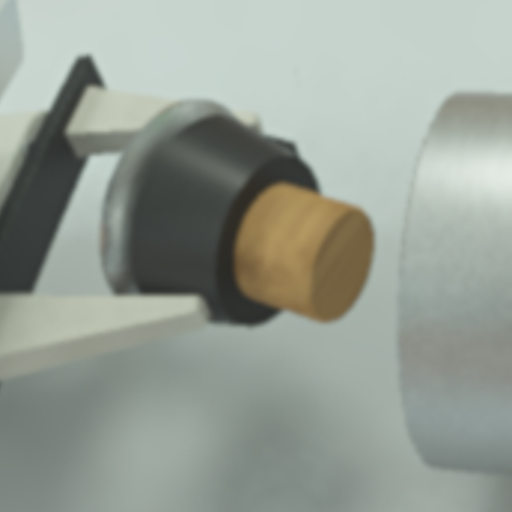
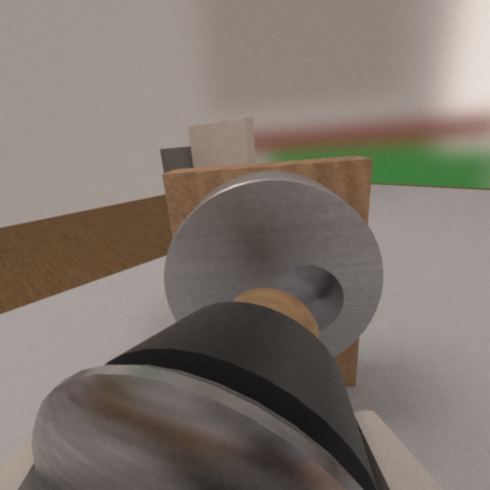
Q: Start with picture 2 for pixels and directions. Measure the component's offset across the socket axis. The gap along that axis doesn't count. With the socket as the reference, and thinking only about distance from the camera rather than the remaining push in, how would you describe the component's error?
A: Closer to the camera than the target
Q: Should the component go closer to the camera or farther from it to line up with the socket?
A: Farther
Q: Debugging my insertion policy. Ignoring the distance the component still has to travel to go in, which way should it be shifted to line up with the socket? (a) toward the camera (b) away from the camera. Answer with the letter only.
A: b
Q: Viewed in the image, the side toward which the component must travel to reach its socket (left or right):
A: Right
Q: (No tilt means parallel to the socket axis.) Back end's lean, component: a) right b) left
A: b
